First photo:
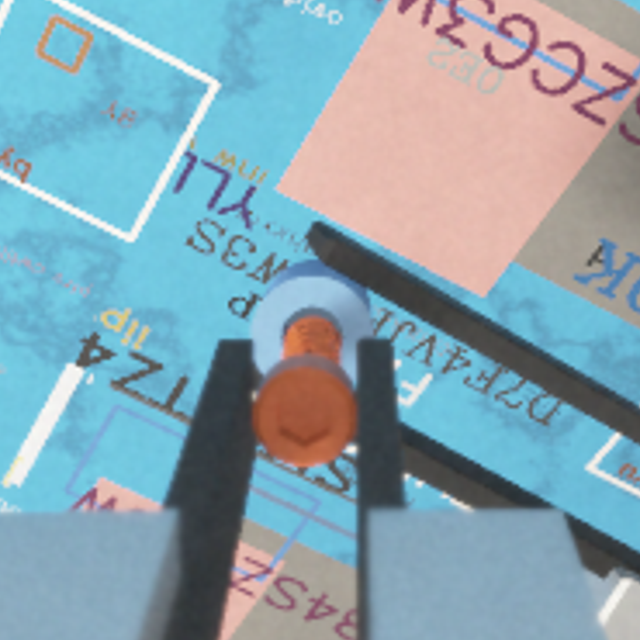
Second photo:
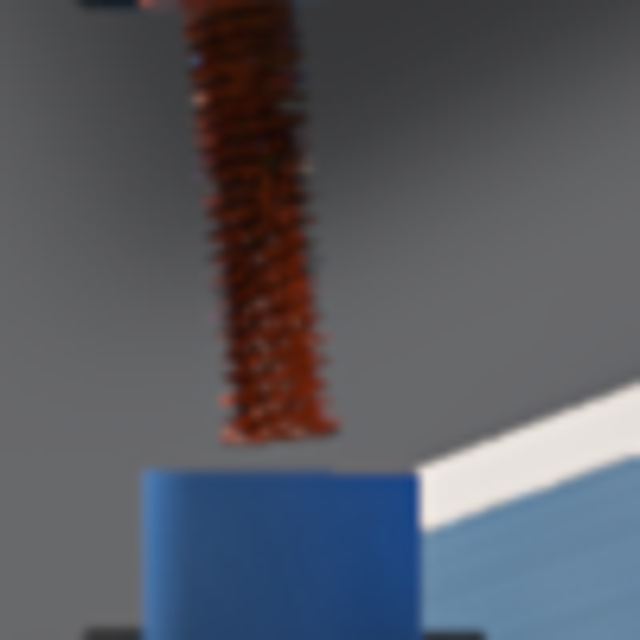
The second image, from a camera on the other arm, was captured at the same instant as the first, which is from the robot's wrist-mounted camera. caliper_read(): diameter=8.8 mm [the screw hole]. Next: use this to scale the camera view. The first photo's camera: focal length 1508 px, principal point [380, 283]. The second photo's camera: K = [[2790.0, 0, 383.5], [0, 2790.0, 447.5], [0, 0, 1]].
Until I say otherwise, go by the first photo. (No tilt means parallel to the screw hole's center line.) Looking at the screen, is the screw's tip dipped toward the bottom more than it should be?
No
